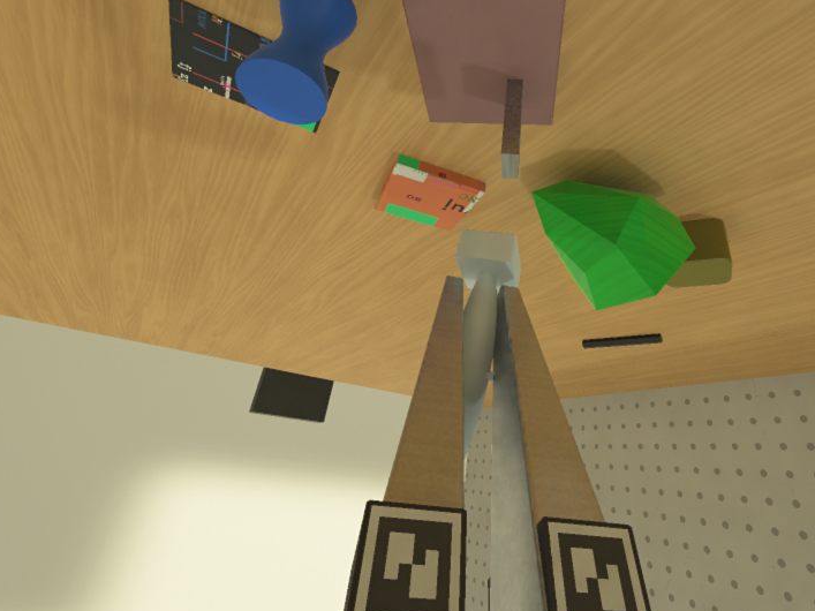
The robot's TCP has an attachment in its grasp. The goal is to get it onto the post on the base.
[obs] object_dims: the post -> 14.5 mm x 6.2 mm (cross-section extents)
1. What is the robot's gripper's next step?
Swing the attachment's back end 5.8° right, pivoting on its leading end. Roll it 4.0° clockwise, as seen from its back end. Shift the attachment 0.36 cm right and 0.33 cm closer to the camera. Then guide it straight on.

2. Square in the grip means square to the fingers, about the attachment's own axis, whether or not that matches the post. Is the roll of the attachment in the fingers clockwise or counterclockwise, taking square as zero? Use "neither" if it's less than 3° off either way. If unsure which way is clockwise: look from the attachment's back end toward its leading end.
Counterclockwise

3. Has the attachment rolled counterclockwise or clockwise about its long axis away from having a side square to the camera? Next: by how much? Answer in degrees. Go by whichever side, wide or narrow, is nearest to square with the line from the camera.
Counterclockwise, 11.2°
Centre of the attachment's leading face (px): (493, 250)
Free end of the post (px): (509, 166)
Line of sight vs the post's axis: 52.6°
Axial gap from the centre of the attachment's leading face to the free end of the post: 3.27 cm
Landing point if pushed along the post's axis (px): (499, 171)
